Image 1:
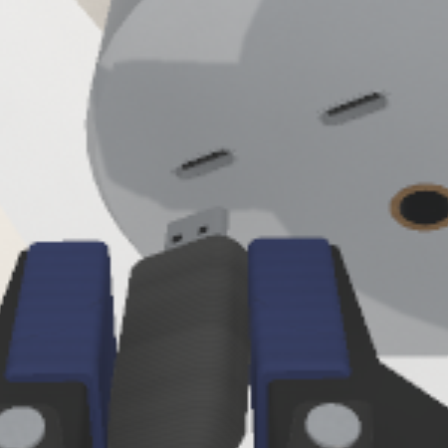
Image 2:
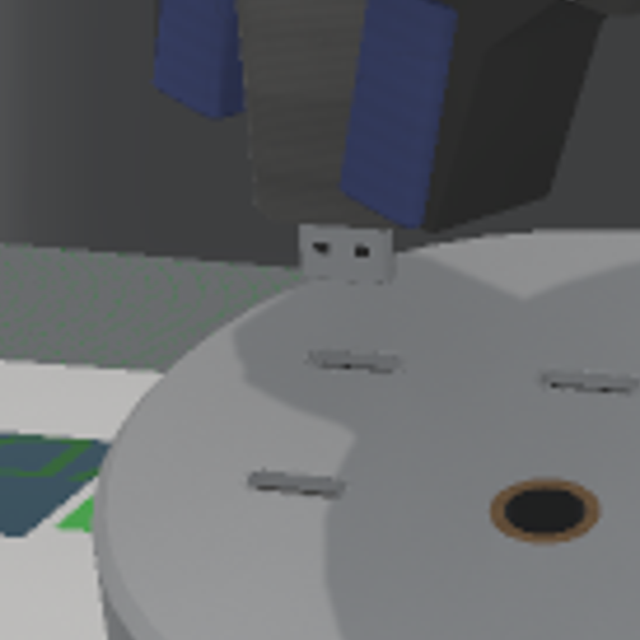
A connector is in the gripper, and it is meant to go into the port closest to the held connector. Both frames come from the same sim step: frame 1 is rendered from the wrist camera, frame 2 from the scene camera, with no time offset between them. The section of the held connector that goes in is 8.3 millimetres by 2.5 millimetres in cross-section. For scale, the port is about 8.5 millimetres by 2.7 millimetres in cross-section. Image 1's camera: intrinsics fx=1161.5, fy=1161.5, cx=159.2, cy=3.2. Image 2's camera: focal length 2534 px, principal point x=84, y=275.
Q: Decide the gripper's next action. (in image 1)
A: It's lined up and straight, so slide it straight in.
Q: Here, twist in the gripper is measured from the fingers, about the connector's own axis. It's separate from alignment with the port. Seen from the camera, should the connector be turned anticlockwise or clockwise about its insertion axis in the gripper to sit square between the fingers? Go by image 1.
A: Clockwise
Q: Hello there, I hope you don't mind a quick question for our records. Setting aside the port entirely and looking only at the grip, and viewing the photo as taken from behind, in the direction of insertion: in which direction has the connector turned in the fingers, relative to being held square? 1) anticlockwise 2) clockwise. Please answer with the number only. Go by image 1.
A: 1
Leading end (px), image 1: x=198, y=219
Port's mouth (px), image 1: x=204, y=164
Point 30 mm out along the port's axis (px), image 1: x=180, y=372
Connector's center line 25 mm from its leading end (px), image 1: x=177, y=405
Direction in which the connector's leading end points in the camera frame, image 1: [0.11, -0.62, 0.77]
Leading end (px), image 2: x=348, y=275
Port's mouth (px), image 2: x=355, y=360
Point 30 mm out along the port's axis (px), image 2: x=331, y=58
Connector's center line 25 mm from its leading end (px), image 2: x=328, y=16
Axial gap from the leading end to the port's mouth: 9 mm
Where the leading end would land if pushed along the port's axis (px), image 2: x=355, y=360
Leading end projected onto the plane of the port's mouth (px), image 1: x=204, y=164
